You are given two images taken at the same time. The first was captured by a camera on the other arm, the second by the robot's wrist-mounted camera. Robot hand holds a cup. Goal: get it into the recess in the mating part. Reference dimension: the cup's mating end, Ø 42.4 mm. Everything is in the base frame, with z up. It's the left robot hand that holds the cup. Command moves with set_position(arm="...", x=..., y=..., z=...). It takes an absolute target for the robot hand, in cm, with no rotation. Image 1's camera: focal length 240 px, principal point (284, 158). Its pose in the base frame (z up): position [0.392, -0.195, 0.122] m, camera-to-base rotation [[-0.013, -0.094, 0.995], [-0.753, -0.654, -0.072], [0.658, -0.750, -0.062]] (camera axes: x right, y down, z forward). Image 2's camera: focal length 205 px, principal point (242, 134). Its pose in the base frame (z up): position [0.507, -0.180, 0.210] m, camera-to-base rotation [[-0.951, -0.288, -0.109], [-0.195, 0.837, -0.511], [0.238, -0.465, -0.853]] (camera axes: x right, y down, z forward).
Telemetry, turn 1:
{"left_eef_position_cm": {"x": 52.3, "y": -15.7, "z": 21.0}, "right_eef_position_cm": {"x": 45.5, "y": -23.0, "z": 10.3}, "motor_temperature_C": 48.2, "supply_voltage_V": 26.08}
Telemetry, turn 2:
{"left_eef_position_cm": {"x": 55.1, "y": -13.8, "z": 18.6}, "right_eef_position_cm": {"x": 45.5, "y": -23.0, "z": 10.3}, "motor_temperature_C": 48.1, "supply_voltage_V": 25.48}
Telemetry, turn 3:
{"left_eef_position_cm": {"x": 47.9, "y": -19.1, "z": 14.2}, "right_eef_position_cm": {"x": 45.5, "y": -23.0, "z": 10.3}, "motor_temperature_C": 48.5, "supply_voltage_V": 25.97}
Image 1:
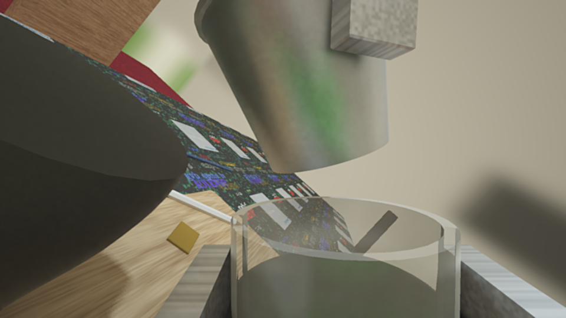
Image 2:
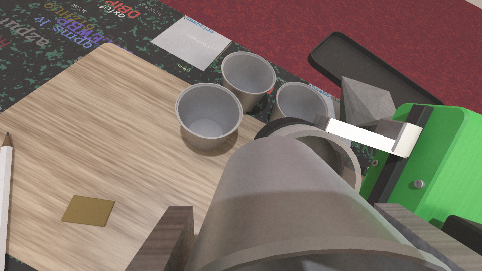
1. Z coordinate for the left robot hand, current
14.2
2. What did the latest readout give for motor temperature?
48.5 C
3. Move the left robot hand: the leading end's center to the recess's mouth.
set_position(arm="left", x=45.5, y=-19.9, z=12.9)
